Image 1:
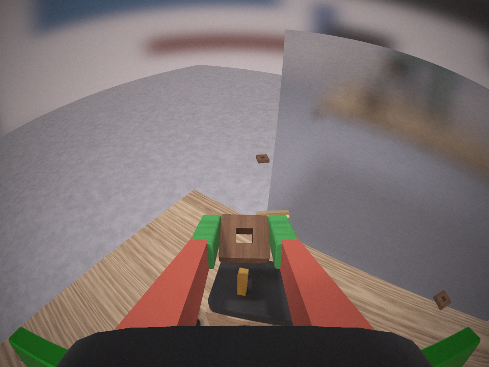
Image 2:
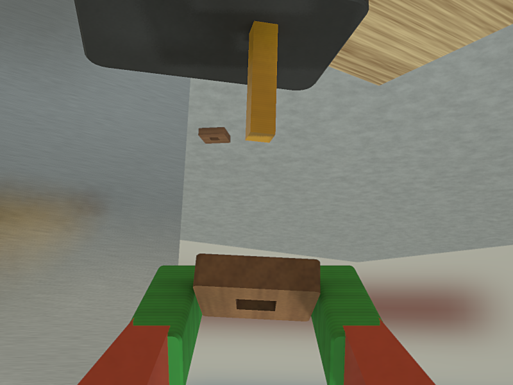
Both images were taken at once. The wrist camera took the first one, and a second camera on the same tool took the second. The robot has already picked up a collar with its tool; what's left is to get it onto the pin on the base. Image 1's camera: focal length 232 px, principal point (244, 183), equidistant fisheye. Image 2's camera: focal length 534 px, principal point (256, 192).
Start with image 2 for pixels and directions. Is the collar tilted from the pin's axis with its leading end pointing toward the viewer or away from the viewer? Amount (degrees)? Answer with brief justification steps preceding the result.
If it were straight, the collar would be seen about 85° from end-on
It's seen about 72° from end-on
Its tail end leans 85 - 72 = 13° toward the viewer, so its leading end points away from the viewer
Answer: 13° away

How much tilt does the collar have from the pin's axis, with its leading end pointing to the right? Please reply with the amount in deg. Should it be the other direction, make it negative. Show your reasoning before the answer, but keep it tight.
Leading end at (257, 275)
10 mm back along its center line: (255, 319)
If it were straight, that would be at (256, 320)
The difference has a component of 0.9 px to the left
At about 4.58 px/mm, that's 0.9 / 4.58 = 0.2 mm
Its tail end leans asin(0.2 / 10) = 1° that way, so its leading end points to the right
Answer: +1

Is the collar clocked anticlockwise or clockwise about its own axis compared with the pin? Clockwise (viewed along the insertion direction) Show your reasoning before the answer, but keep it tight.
Across its leading end, its midline runs from (200, 272) to (314, 277)
Matched to the pin, that would run from (201, 268) to (311, 281)
So it's rolled about 12° anticlockwise
Answer: Anticlockwise

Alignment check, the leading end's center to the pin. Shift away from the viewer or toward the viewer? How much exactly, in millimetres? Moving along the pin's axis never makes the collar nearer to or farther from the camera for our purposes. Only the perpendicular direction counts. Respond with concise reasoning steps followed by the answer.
Image 2: leading end at (257, 275), pin at (260, 137)
Image 1: leading end at (244, 241), pin at (243, 272)
Let g be the gap along the axis, d the offset away from image 2's camera, and s the offset to the right in image 2
s ≈ 0.3 mm
In image 2 it looks 30.7 mm out along the axis: 0.94 g + 0.34 d = 30.7
In image 1 it looks 16.8 mm out along the axis: 0.52 g + 0.86 d - 0.03 s = 16.8
Solving: g = 32.8 mm, d = -0.3 mm
Answer: 0.3 mm away
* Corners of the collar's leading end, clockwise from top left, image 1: (221, 220), (266, 221), (268, 263), (218, 262)
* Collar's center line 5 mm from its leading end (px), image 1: (244, 237)
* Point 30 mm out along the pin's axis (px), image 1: (244, 244)
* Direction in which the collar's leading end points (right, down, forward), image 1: [-0.05, 0.65, 0.76]
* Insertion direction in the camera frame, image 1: [-0.03, 0.80, 0.60]
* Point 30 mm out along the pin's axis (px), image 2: (256, 262)
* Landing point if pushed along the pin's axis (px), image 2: (261, 137)
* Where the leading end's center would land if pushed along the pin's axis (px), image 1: (242, 272)
